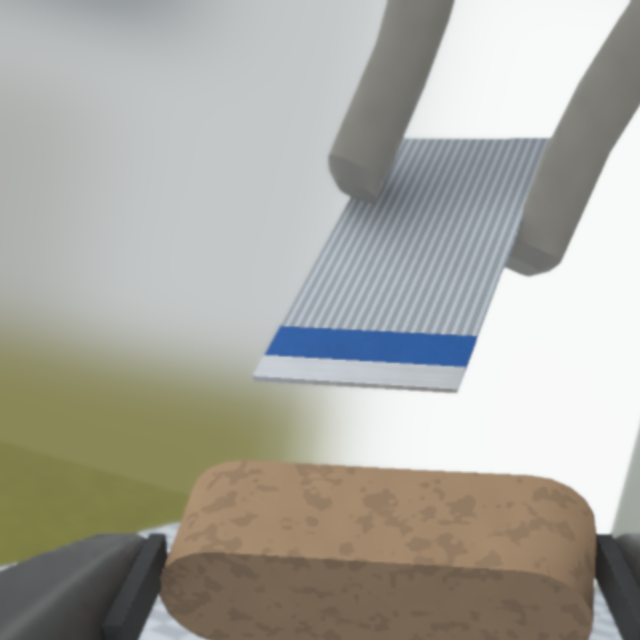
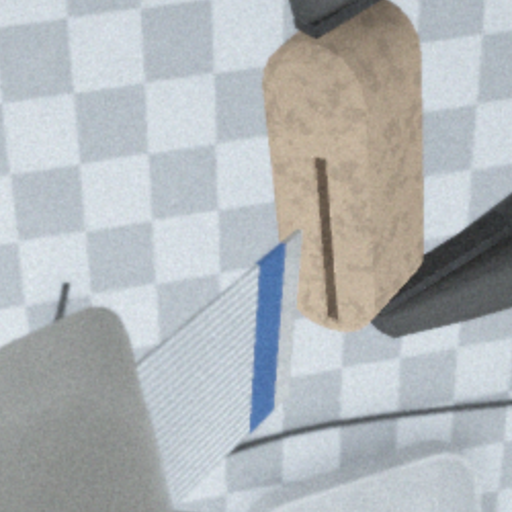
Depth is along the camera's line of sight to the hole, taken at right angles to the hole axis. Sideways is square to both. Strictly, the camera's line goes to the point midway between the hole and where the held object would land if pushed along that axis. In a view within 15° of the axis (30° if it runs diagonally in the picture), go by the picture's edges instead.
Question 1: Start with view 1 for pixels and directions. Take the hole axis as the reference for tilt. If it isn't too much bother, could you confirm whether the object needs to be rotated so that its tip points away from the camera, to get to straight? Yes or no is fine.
No
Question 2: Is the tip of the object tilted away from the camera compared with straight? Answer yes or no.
yes
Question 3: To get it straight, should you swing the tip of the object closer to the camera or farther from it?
closer
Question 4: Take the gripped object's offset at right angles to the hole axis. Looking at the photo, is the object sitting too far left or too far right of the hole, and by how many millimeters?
Too far left, 1.9 mm
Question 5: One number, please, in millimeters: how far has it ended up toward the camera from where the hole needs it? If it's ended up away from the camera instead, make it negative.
+3.6 mm
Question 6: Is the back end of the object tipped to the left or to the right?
right
